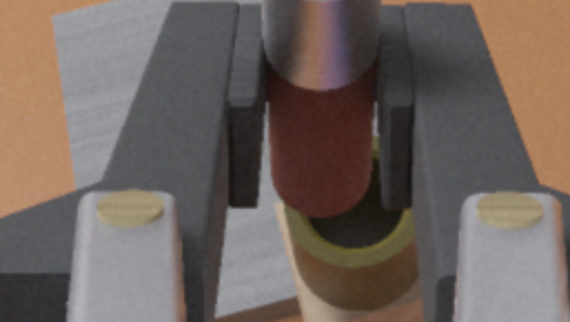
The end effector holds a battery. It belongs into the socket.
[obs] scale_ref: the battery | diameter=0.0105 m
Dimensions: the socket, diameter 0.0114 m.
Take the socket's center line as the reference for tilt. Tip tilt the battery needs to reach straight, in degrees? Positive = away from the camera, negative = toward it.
+3°

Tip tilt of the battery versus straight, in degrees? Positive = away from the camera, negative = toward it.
-3°

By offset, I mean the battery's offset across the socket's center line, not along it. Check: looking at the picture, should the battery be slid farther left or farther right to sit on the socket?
Farther right

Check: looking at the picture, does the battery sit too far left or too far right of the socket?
Too far left

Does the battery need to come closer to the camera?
No.

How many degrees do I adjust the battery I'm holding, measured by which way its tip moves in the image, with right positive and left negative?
4°
